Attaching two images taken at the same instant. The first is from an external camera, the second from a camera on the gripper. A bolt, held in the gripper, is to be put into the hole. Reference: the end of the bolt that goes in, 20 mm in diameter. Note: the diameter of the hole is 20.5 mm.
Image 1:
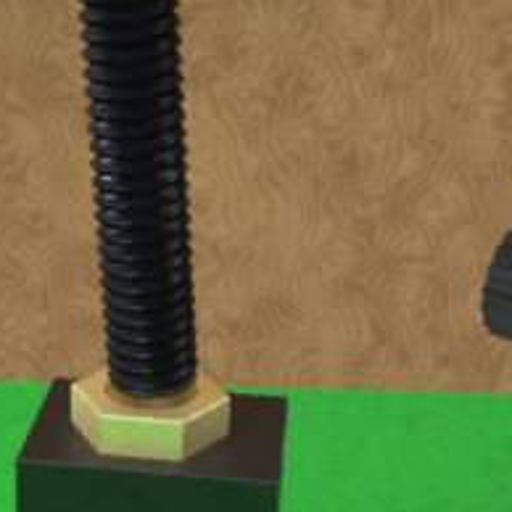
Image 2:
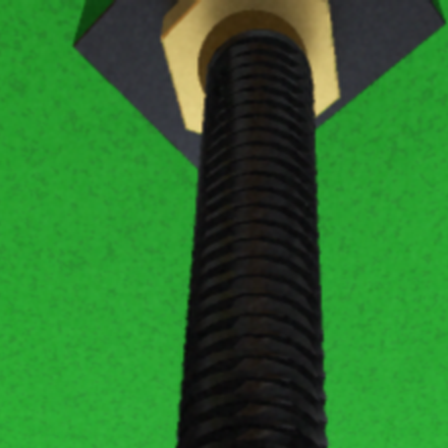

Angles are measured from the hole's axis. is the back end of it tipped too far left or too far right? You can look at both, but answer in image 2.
left
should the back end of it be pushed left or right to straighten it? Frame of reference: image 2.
right
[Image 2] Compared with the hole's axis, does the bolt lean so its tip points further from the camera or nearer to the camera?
nearer
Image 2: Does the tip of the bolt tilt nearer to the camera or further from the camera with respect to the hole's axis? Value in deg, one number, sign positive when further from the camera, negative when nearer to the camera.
-5.8
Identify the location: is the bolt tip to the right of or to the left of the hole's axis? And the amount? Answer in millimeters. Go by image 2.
1.3 mm right
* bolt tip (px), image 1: (153,380)
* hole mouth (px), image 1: (150,389)
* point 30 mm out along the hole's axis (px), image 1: (155,257)
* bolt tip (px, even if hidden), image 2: (260,79)
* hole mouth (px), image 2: (252,69)
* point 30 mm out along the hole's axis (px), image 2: (253,155)
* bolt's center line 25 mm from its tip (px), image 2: (257,165)
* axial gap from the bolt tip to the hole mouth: 2.9 mm
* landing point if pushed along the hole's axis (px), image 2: (259,72)
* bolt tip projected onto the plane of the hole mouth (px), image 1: (153,392)
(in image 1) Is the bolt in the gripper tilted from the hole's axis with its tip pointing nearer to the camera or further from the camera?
further
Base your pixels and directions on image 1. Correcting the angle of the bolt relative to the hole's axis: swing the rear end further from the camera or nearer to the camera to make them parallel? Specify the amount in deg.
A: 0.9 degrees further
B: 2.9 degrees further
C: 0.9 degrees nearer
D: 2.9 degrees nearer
B
